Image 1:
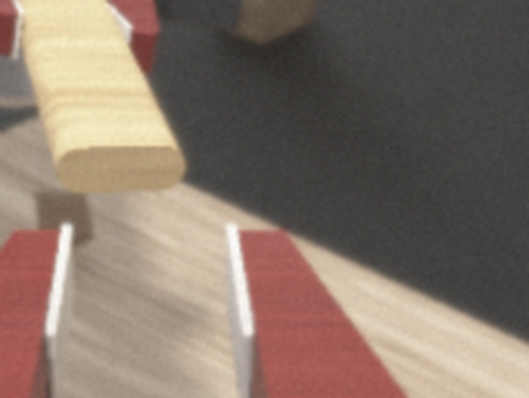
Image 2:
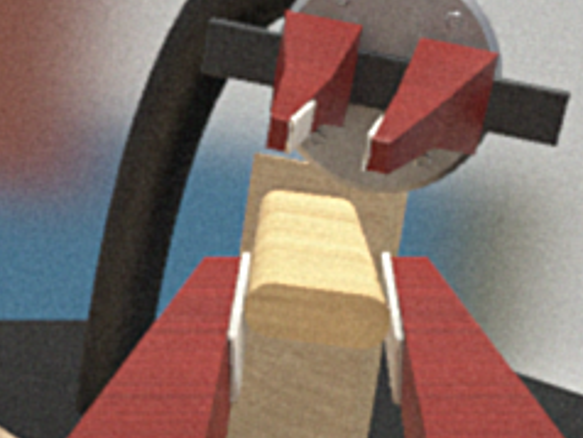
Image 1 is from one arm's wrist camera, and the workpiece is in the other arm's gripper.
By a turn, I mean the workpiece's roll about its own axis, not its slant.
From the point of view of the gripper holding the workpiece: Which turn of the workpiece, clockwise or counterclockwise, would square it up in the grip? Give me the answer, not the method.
counterclockwise
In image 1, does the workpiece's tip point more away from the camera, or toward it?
toward
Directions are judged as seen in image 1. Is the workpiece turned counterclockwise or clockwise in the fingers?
counterclockwise
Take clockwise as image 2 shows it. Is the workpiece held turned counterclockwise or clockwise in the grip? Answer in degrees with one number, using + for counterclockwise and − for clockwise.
-8
